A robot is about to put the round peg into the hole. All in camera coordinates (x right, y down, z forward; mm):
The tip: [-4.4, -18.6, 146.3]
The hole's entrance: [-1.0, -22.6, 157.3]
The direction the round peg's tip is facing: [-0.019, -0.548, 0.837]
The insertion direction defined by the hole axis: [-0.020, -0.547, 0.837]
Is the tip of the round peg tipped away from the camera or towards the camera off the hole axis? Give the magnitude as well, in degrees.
0.1 degrees towards

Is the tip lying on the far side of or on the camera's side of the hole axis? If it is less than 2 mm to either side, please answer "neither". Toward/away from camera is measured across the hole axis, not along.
Camera's side

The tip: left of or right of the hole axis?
Left

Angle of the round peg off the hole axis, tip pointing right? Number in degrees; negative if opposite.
0.1
